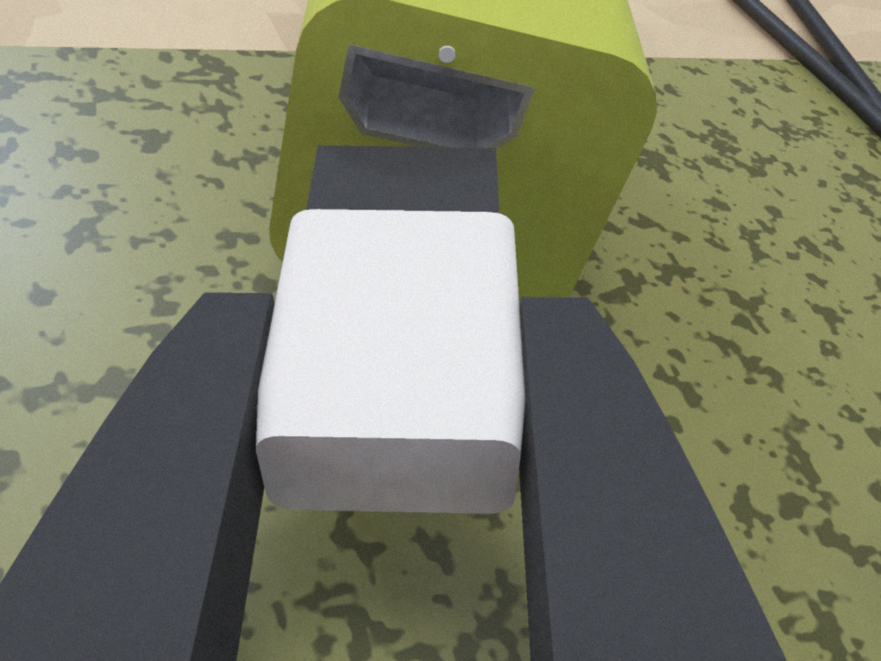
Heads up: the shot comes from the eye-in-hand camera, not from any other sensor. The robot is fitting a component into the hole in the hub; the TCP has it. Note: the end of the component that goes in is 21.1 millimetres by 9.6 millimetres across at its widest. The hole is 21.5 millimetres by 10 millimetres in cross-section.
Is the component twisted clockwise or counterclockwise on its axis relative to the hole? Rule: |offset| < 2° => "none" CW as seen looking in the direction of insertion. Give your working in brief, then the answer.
Across its tip, its midline runs from (321, 176) to (493, 179)
Matched to the hole, that would run from (322, 160) to (490, 195)
So it's rolled about 14° counterclockwise
Final answer: Counterclockwise

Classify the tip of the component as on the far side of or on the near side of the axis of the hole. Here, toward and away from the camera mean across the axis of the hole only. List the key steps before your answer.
Tip at (407, 178), hole at (431, 108)
Gap along the axis ≈ 9.8 mm
Pushed straight in, it lands at (410, 133)
Its miss has a component of 26.2 px to the far side
Scale that way ≈ 6.74 px/mm
Offset = 26.2 / 6.74 = 3.9 mm
Final answer: Far side

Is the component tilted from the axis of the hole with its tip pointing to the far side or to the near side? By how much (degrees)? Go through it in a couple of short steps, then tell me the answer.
If it were straight, the component would be seen about 36° from end-on
It's seen about 37° from end-on
Its back end leans 37 - 36 = 1° to the far side, so its tip points to the near side
Final answer: 1° to the near side

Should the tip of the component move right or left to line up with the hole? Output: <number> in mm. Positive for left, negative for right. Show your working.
Tip at (407, 178), hole at (431, 108)
Gap along the axis ≈ 9.8 mm
Pushed straight in, it lands at (410, 133)
Its miss has a component of 20.5 px left
Scale that way ≈ 7.78 px/mm
Offset = 20.5 / 7.78 = 2.6 mm
Final answer: -2.6
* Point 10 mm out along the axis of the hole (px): (430, 153)
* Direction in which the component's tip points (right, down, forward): [0.02, -0.73, 0.68]
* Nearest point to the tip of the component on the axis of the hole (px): (430, 152)
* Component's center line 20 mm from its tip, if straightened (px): (401, 289)
